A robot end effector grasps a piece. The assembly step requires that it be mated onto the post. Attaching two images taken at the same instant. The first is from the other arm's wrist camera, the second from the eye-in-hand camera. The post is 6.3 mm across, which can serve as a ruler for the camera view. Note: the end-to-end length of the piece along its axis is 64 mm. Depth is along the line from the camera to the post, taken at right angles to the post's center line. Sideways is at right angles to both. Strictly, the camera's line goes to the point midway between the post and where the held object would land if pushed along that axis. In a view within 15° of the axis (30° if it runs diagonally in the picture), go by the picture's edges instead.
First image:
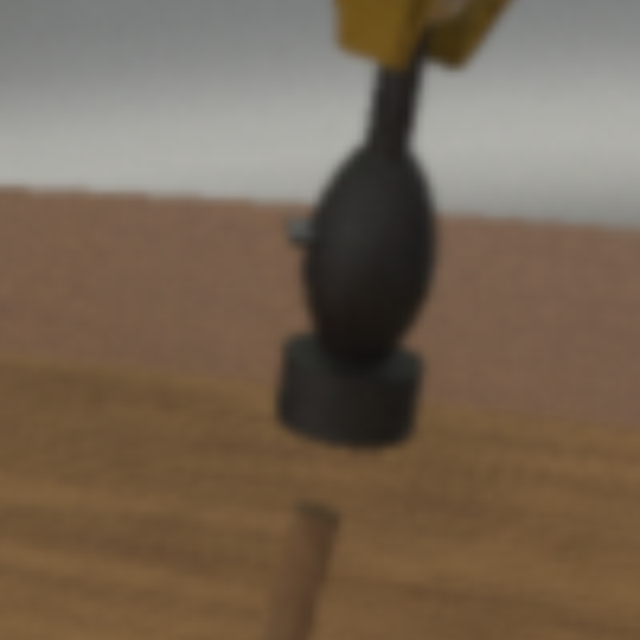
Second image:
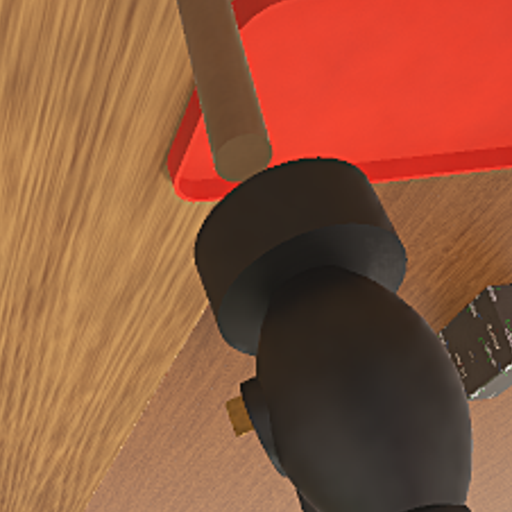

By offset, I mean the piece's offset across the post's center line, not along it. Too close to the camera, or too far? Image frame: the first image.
Too close.
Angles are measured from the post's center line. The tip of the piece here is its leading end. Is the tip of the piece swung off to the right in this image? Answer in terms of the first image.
Yes.
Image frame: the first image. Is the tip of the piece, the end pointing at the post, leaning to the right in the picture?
Yes
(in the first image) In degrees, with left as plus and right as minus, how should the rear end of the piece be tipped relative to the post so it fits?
-5°
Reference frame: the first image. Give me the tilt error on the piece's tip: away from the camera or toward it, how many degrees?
Away from the camera, 6°
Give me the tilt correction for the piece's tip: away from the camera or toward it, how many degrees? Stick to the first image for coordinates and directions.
Toward the camera, 6°
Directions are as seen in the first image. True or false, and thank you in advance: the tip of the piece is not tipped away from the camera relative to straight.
False
